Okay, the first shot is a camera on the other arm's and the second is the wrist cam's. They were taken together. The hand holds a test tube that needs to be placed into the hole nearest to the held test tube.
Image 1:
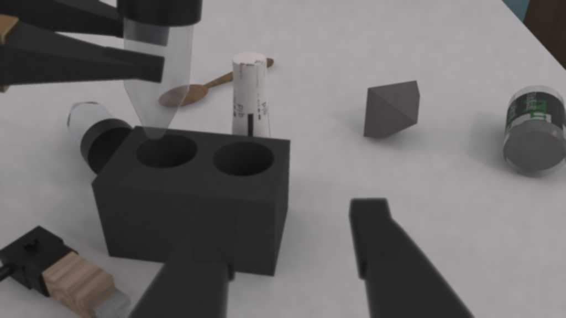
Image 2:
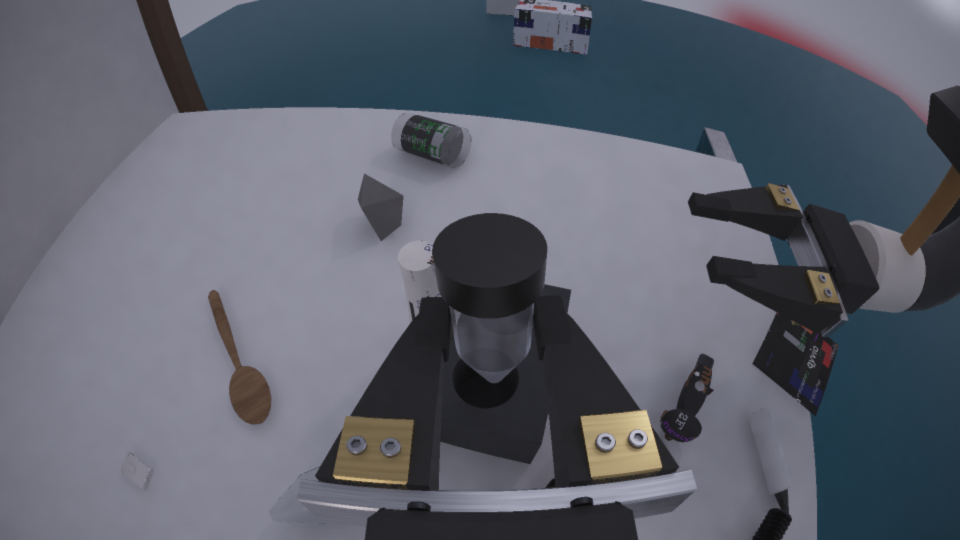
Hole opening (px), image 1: (167, 150)
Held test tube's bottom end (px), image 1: (154, 135)
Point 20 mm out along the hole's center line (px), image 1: (162, 114)
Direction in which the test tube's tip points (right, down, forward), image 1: [-0.17, 0.84, 0.51]
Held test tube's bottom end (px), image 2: (494, 376)
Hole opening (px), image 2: (485, 377)
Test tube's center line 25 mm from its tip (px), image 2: (493, 339)
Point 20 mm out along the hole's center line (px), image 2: (485, 357)
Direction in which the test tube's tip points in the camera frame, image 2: [0.04, 0.74, 0.67]
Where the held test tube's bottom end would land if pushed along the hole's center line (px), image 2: (493, 385)
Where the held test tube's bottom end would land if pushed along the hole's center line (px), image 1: (157, 155)
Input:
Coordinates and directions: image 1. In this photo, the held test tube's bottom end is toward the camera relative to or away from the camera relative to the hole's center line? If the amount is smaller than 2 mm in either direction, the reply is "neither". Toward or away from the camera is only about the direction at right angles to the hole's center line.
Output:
Toward
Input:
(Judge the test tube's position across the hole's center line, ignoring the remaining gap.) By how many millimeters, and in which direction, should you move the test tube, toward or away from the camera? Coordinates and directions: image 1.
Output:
2.9 mm away from the camera
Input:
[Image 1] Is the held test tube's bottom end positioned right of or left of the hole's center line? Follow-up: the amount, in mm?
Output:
Left, 4.6 mm
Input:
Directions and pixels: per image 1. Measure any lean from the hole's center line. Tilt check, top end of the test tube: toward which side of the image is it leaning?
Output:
Right
